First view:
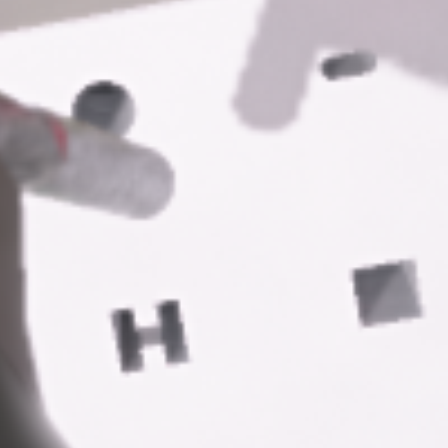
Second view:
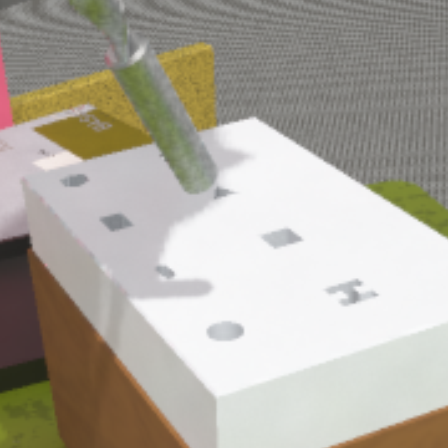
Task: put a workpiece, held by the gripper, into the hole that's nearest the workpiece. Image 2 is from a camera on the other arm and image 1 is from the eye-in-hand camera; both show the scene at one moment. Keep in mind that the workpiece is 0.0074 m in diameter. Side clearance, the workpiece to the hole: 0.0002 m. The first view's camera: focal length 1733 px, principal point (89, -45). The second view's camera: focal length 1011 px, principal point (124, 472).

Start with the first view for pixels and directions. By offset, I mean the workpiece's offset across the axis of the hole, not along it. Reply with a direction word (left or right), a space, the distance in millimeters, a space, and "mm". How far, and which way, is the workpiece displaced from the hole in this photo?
right 3.8 mm
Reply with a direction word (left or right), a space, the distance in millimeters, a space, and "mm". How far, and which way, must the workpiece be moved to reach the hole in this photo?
left 3.8 mm
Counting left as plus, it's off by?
-3.8 mm
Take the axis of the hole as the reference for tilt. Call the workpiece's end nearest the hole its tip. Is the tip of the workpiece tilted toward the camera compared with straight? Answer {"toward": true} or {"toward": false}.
{"toward": false}
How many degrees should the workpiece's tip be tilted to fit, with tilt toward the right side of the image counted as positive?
-17°
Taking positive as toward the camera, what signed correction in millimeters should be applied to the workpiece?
-2.4 mm
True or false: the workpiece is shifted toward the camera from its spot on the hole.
True
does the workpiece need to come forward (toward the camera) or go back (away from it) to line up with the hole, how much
back, 2.4 mm
